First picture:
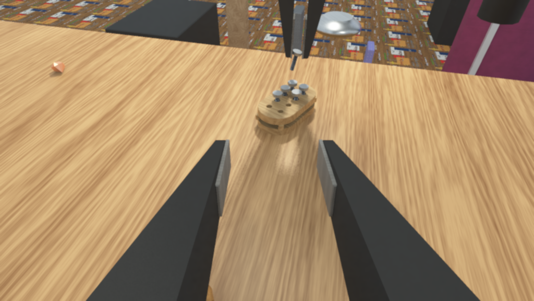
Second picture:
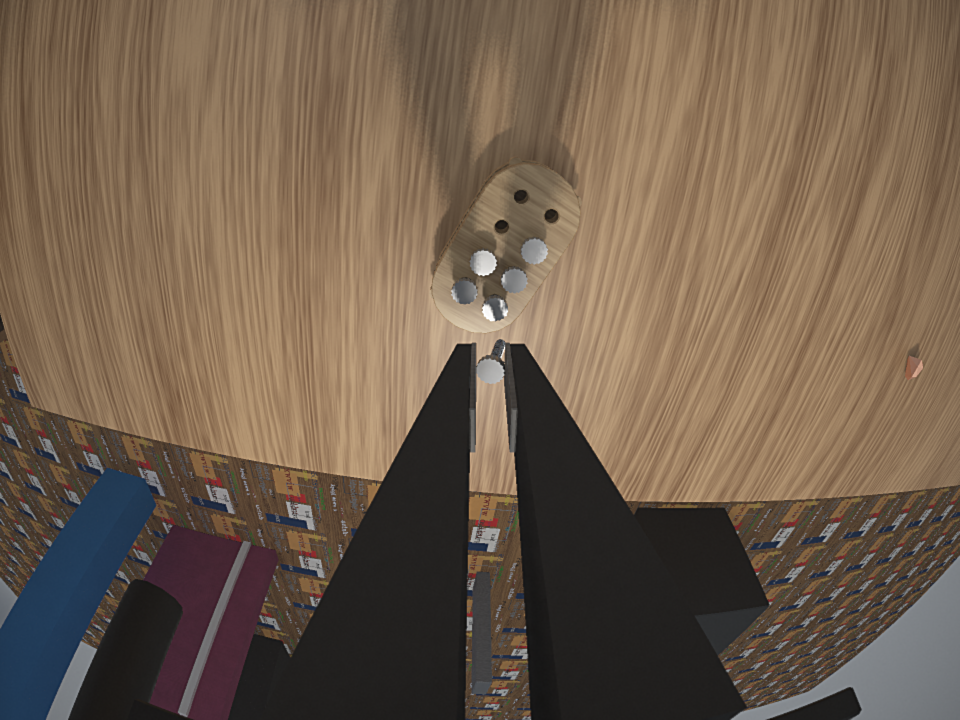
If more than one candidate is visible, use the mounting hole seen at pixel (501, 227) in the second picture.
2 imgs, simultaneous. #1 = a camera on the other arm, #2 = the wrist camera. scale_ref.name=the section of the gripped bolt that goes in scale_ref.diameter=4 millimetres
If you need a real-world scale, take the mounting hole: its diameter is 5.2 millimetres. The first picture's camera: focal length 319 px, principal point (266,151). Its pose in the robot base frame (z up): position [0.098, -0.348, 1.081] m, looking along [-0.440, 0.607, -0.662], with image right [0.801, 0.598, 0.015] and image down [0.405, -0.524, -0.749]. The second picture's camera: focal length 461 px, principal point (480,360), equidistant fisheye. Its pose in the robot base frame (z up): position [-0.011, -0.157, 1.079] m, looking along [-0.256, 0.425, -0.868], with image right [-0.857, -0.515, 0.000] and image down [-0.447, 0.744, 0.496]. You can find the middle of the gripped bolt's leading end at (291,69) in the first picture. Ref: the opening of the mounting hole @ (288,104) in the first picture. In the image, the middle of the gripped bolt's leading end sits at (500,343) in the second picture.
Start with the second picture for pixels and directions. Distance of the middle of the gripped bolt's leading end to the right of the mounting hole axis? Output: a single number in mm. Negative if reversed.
-5.5
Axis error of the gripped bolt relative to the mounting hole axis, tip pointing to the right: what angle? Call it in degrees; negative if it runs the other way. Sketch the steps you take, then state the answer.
Tip at (500,343)
20 mm back along its center line: (490,371)
If it were straight, that would be at (503,372)
The difference has a component of 12.7 px to the left
At about 3.05 px/mm, that's 12.7 / 3.05 = 4.2 mm
Its back end leans asin(4.2 / 20) = 12° that way, so its tip points to the right
Answer: 12
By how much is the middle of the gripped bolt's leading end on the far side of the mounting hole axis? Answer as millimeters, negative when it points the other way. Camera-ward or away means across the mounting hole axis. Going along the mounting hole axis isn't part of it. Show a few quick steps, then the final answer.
The second picture: tip at (500,343), mounting hole at (501,227)
The first picture: tip at (291,69), mounting hole at (288,104)
Let g be the gap along the axis, d the offset away from the second picture's camera, and s the offset to the right in the second picture
s ≈ -5.5 mm
In the second picture it looks 41.3 mm out along the axis: 0.23 g + 0.97 d + 0.07 s = 41.3
In the first picture it looks 35.0 mm out along the axis: 0.84 g + 0.54 d - 0.07 s = 35.0
Solving: g = 16.0 mm, d = 39.2 mm
Answer: 39.2
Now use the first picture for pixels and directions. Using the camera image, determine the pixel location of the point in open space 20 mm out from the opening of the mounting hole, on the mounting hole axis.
(289,86)
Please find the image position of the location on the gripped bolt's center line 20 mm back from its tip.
(297,51)
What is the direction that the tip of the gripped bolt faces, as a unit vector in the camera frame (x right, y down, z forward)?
[-0.22, 0.71, 0.67]
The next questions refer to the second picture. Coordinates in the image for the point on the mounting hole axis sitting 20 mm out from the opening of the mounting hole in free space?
(504,241)
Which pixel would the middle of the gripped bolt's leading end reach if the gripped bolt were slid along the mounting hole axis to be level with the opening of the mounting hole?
(499,324)
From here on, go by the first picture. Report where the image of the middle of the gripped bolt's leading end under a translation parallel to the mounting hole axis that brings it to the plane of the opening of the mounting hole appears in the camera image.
(290,84)
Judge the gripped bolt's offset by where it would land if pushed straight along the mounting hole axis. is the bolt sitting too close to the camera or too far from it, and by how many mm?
too far from the camera, 39.4 mm
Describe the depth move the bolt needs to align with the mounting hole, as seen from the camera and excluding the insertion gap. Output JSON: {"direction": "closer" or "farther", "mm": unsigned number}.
{"direction": "closer", "mm": 39.4}
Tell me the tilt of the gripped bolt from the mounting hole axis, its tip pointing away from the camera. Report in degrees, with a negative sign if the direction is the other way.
1
